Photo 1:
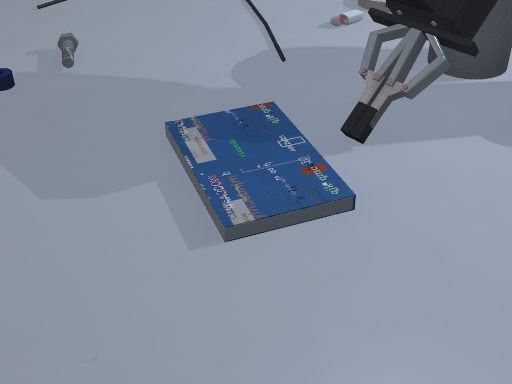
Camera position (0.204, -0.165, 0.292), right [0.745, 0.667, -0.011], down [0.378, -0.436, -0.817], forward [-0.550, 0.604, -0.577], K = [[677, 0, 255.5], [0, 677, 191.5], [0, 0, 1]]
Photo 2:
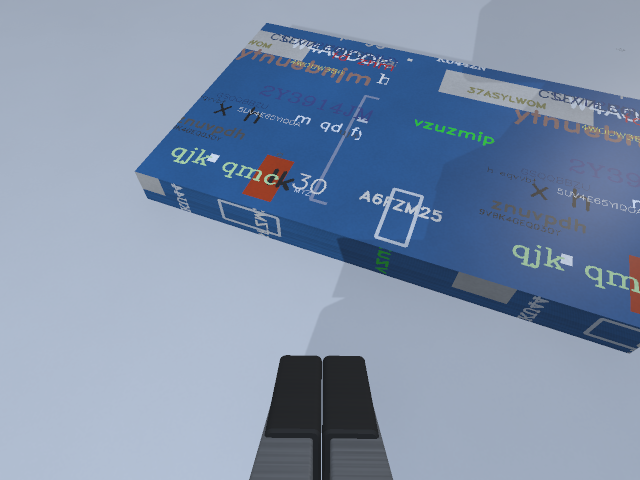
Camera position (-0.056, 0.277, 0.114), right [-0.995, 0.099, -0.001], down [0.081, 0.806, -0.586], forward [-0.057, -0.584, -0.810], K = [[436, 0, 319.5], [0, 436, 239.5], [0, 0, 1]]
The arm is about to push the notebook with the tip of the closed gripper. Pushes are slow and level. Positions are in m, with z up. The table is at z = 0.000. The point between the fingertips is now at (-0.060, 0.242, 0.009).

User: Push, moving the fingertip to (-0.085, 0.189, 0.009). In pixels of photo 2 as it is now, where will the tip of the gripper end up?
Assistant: (383, 203)

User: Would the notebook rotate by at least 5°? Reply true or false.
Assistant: false

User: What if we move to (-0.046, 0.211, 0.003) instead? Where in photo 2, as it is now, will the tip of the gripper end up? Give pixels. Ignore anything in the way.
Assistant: (264, 282)

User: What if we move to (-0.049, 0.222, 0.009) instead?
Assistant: (273, 306)
